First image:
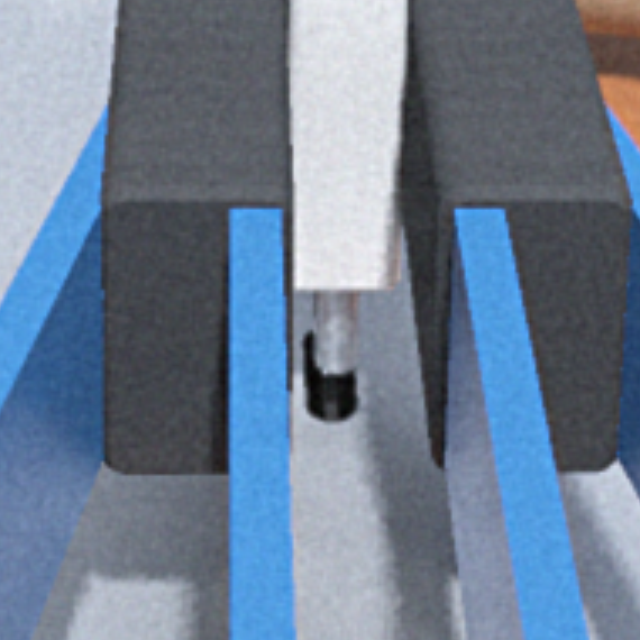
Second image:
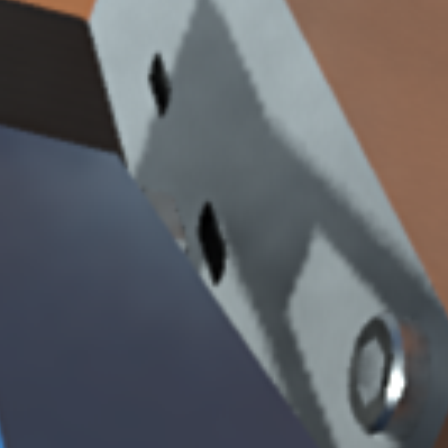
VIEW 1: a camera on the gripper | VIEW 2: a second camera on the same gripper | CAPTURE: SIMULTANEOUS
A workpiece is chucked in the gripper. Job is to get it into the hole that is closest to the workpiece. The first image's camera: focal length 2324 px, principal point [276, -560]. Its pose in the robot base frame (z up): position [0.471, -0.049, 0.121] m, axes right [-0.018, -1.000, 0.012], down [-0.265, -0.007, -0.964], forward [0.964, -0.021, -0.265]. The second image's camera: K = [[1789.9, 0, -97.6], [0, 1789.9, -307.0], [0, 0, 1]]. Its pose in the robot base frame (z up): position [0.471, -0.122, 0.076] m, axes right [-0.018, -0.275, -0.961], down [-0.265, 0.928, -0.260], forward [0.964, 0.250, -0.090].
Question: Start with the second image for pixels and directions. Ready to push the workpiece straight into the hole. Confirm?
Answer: Yes. It's lined up and straight, so push it straight in.
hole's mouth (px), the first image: [329, 372]
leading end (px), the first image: [334, 331]
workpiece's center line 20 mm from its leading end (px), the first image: [341, 34]
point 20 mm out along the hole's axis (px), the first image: [336, 78]
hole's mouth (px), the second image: [211, 242]
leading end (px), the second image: [176, 231]
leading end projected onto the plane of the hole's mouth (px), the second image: [212, 240]
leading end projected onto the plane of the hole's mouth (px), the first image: [333, 373]
